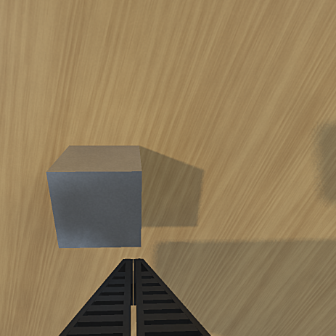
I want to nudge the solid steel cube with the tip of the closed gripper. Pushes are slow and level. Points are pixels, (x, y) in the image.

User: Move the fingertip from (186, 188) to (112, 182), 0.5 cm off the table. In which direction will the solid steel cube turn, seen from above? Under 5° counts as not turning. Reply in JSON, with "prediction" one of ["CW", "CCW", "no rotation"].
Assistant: {"prediction": "no rotation"}

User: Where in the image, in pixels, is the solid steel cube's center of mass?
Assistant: (102, 192)

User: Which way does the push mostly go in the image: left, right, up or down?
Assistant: left
